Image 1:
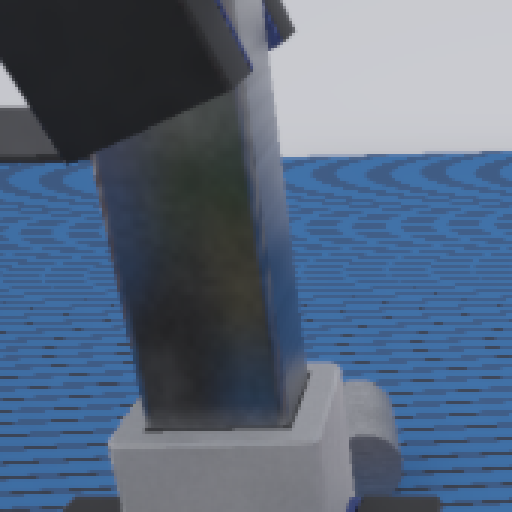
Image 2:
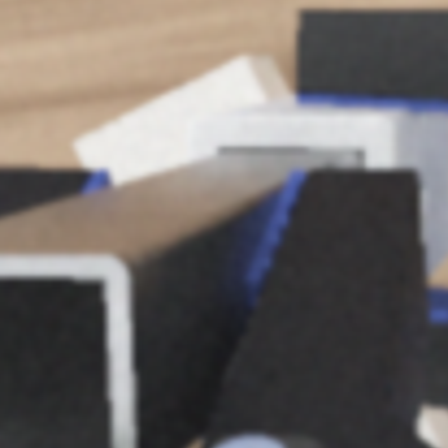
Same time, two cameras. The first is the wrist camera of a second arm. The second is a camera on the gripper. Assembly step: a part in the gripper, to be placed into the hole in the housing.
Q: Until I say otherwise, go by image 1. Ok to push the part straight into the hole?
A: Yes. It's lined up and straight, so guide it straight in.
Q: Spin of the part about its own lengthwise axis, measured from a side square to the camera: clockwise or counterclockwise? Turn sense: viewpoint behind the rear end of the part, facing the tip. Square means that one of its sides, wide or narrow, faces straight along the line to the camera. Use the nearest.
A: Clockwise
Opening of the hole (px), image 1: [231, 400]
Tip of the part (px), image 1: [230, 398]
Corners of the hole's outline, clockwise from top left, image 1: [177, 375], [311, 372], [292, 428], [142, 431]
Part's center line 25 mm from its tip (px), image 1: [192, 161]
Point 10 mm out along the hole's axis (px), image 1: [217, 312]
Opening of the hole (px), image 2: [292, 221]
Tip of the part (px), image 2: [292, 222]
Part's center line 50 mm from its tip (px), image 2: [150, 301]
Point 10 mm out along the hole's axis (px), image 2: [270, 233]
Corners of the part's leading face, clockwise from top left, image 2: [218, 149], [363, 150], [366, 293], [223, 292]
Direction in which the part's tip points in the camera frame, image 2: [0.04, -0.15, 0.99]
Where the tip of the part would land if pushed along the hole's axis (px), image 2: [293, 221]
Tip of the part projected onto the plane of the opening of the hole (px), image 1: [230, 400]
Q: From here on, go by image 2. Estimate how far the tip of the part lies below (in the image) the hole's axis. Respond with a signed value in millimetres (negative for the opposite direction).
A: 0
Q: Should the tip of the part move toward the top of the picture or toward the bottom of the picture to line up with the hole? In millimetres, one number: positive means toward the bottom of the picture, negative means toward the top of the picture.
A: 0
